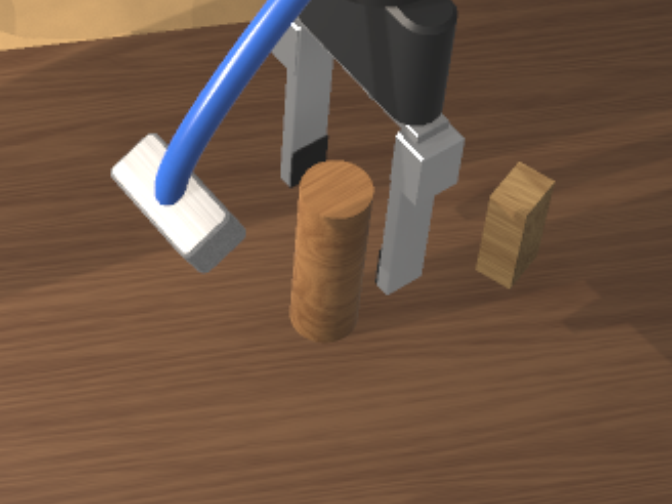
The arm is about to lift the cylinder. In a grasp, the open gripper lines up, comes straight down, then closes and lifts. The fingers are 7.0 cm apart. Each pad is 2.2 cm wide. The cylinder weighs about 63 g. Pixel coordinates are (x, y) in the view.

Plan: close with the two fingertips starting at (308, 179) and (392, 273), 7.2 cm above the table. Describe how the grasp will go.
It's held firmly, and lifts cleanly.
